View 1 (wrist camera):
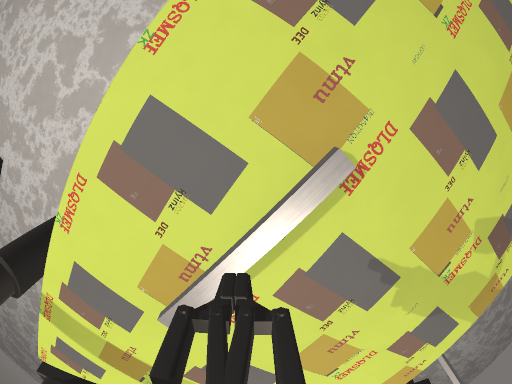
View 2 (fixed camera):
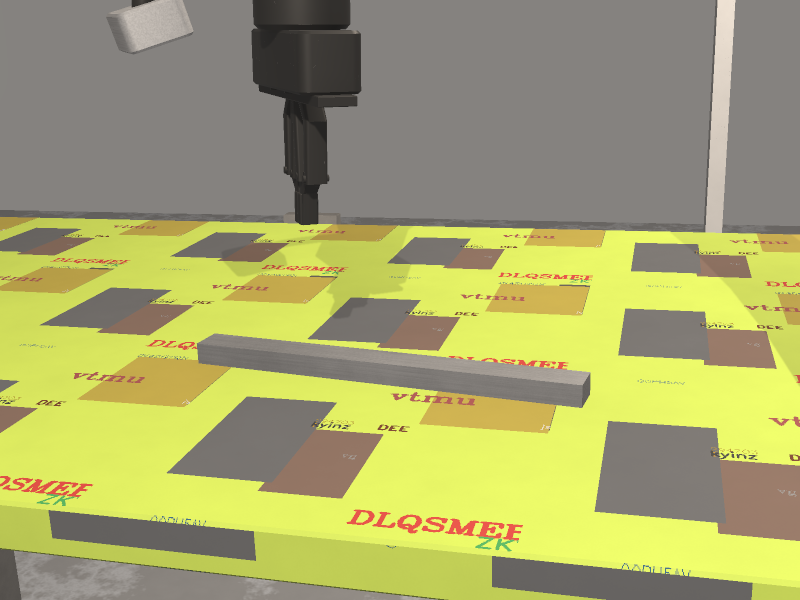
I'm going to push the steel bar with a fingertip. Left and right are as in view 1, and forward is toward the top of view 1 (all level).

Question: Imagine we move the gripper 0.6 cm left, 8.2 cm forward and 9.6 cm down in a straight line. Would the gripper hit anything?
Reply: No.
